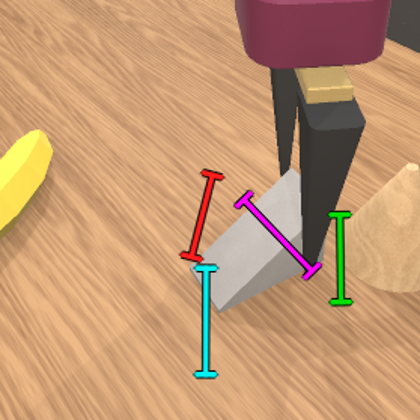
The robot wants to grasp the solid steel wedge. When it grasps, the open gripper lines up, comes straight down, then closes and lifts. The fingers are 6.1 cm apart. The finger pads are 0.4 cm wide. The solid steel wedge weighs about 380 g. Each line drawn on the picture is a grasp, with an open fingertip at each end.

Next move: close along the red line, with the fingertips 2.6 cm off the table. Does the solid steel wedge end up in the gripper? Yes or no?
No
